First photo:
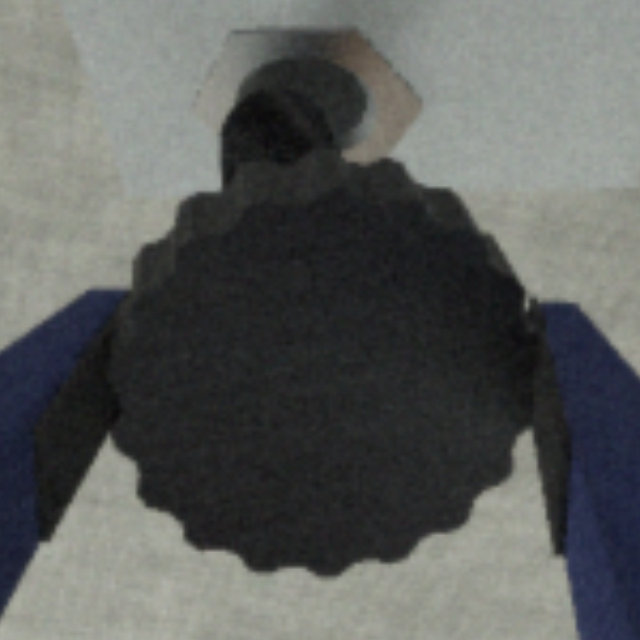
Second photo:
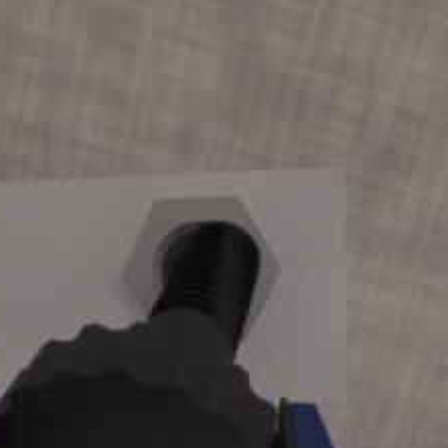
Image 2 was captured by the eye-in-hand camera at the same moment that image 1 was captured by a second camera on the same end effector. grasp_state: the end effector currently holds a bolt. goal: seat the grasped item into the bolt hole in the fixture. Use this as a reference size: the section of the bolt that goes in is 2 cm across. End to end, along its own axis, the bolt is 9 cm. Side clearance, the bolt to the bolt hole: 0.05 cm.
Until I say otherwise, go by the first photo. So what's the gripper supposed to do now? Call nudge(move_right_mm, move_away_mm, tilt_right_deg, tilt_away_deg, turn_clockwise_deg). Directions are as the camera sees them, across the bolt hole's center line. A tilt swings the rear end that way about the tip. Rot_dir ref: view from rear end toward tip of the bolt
nudge(4.9, -4.0, -7, 30, 0)
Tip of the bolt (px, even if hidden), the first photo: [274, 140]
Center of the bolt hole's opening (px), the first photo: [306, 108]
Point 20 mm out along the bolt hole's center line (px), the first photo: [296, 194]
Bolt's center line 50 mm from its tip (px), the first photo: [300, 250]
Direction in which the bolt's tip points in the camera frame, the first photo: [-0.19, -0.33, 0.92]
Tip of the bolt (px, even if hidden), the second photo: [223, 258]
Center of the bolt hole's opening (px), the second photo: [201, 273]
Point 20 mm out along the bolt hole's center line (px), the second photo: [201, 267]
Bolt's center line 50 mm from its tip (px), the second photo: [181, 364]
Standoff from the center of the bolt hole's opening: 5 mm
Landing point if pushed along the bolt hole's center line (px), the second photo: [222, 260]
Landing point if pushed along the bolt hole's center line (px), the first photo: [277, 120]
